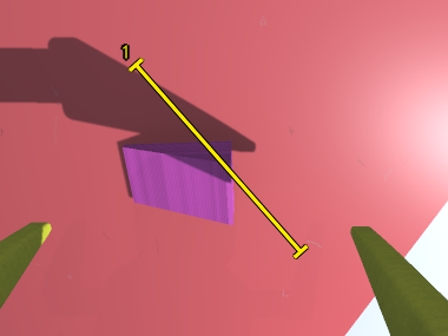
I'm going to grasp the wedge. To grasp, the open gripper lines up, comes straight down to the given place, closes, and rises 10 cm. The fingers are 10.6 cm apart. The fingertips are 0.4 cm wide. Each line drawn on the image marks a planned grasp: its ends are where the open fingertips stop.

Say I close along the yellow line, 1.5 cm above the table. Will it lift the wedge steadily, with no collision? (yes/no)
no
